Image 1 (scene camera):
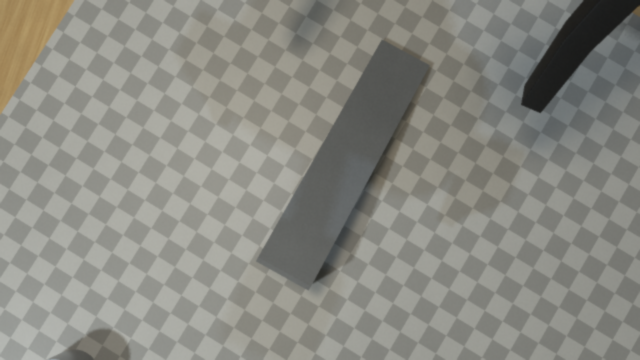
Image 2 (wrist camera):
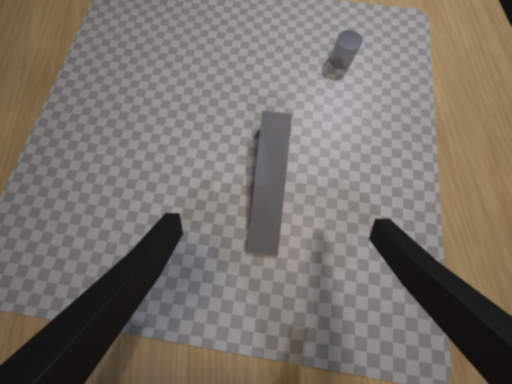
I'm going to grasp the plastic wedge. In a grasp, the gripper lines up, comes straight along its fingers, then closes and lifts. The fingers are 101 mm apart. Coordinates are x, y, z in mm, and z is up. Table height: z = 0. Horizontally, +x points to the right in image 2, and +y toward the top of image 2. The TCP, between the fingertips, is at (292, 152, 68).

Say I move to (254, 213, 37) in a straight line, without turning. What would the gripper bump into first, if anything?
Nothing
